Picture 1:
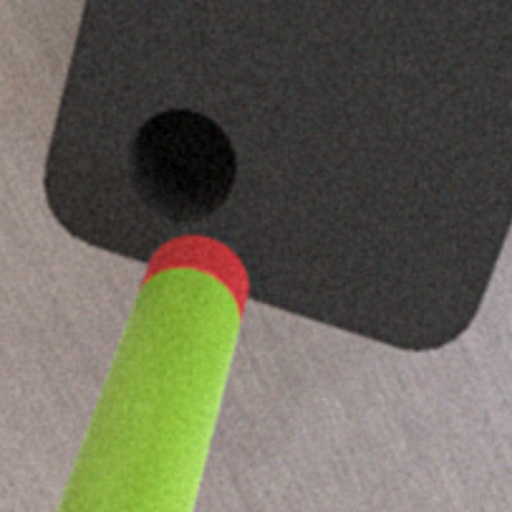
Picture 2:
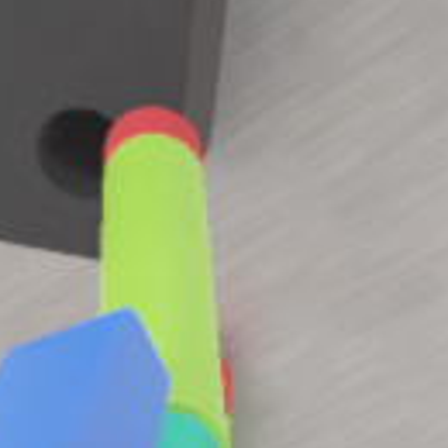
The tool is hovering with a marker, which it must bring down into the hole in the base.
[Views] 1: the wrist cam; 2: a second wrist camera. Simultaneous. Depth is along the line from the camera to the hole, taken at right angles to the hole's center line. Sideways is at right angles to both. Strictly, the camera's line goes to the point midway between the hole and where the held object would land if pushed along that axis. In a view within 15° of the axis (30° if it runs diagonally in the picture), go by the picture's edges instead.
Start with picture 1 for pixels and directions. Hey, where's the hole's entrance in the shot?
[181, 166]
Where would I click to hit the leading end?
[198, 280]
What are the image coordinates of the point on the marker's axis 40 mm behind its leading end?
[144, 450]
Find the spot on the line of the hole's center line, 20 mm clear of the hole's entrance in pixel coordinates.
[165, 199]
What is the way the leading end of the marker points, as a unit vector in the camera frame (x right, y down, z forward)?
[0.09, -0.62, 0.78]
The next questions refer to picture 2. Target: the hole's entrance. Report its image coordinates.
[84, 154]
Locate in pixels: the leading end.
[153, 149]
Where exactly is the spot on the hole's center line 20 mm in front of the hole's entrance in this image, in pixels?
[47, 212]
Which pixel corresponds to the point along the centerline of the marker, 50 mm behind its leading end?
[158, 335]
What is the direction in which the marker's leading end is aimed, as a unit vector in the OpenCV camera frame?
[-0.11, -0.59, 0.80]
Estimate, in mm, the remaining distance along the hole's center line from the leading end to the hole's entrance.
8 mm
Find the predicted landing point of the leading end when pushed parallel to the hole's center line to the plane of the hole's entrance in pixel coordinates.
[164, 129]
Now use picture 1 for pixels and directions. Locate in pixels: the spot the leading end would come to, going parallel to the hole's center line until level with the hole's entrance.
[203, 265]
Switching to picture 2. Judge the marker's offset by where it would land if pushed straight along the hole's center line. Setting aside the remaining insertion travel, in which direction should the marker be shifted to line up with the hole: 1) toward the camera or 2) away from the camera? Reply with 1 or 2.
2
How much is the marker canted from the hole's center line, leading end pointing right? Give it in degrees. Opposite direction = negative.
-11
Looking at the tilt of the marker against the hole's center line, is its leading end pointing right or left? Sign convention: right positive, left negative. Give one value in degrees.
-11
